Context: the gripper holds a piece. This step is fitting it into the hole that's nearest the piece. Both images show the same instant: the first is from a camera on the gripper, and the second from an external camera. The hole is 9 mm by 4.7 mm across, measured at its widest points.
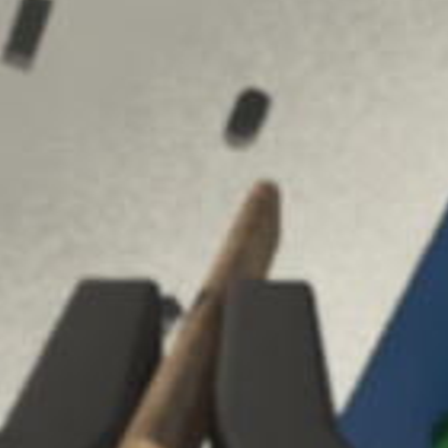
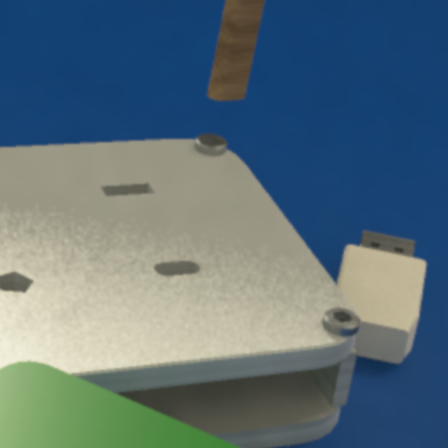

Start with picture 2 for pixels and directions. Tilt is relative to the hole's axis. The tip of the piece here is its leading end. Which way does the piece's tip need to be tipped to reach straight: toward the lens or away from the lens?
Away from the lens, by 9°.

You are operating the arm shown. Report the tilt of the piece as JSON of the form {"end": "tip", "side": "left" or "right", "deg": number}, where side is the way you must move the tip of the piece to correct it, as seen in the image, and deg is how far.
{"end": "tip", "side": "right", "deg": 3}

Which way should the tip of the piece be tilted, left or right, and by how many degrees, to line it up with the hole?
Right, 3 degrees

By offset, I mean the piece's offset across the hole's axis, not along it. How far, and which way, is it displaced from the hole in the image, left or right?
4.5 mm right

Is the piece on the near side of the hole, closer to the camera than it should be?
Yes

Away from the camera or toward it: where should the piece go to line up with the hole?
Away from it
